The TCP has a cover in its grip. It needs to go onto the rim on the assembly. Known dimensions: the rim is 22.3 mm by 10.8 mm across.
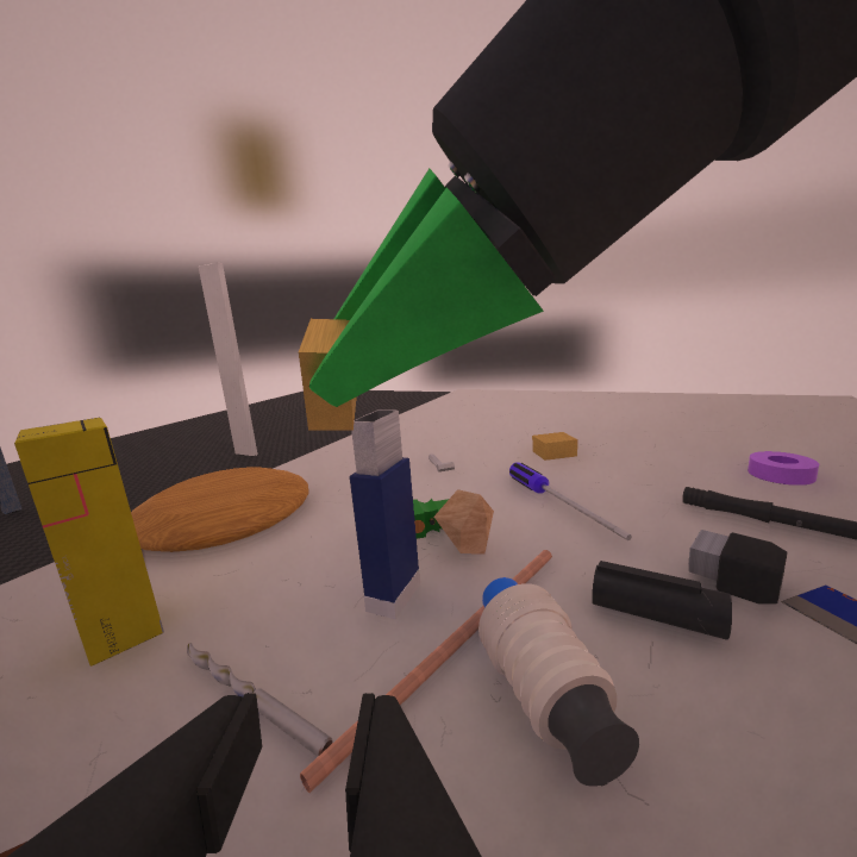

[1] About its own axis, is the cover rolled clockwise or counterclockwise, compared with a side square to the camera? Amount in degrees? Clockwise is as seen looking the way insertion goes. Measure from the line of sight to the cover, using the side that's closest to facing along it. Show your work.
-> Across its lower end, its midline runs from [313, 409] to [355, 409]
Square to the camera, that would run from [313, 411] to [355, 408]
So it's rolled about 8° clockwise
Answer: Clockwise, 8°
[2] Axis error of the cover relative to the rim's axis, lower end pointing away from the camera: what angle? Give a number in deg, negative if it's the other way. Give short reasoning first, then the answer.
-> If it were straight, the cover would be seen about 79° from end-on
It's seen about 56° from end-on
Its top leans 79 - 56 = 23° towards the camera, so its lower end points away from the camera
Answer: 23
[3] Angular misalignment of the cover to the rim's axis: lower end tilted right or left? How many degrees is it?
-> Left, 3°
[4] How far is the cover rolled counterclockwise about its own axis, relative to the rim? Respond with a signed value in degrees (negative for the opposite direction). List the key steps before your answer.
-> Across its lower end, its midline runs from [313, 409] to [355, 409]
Matched to the rim, that would run from [317, 404] to [352, 415]
So it's rolled about 28° counterclockwise
Answer: 28
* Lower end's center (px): [334, 409]
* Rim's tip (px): [375, 415]
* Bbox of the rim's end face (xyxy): [350, 409, 398, 422]
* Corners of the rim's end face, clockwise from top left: [350, 421], [377, 409], [398, 410], [372, 422]
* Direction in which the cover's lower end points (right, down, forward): [-0.07, 0.80, 0.60]
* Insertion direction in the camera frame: [0.07, 0.96, 0.25]
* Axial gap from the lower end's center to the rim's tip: 6.5 mm
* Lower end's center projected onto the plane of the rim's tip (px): [336, 425]
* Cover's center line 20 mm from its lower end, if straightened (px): [328, 358]
